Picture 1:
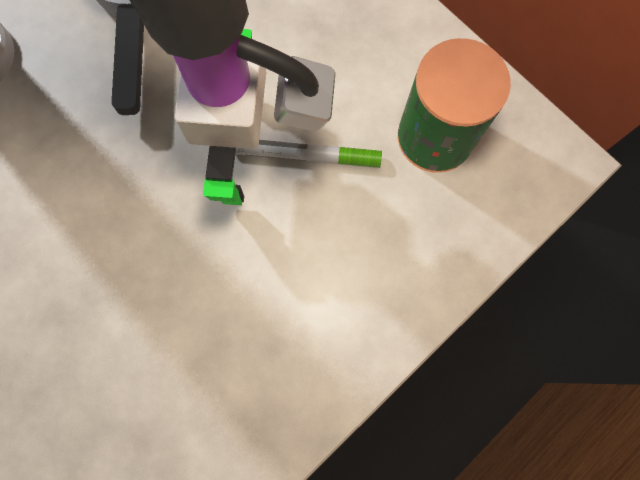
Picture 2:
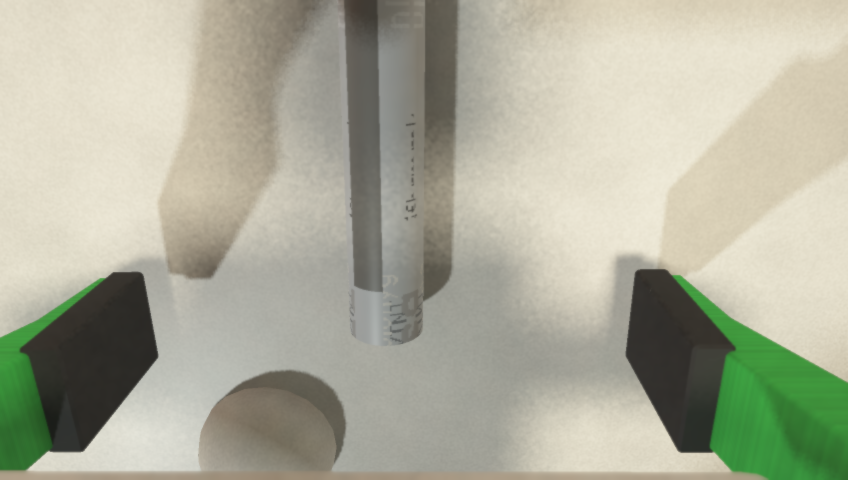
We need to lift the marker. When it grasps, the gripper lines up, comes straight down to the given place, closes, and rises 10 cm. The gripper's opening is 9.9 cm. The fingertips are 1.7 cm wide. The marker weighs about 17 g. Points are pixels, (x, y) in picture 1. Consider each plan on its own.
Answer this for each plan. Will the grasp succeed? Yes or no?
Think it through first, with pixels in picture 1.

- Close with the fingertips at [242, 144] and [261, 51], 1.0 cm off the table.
Way in: a finger hits the marker at [232, 142].
Answer: No

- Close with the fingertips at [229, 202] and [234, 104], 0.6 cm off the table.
Way in: clear.
The fingers overlap it by 1.0 cm from their tips.
Width at the pads: 1.5 cm
Once gripped, the pads press on it head-on.
Weight: about 17 g
Center of mass: [307, 152], 6.8 cm horizontally from the middle of where it's gripped
The pads can hold that.
Answer: Yes

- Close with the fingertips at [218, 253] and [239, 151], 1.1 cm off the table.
Way in: a finger hits the marker at [249, 143].
Answer: No
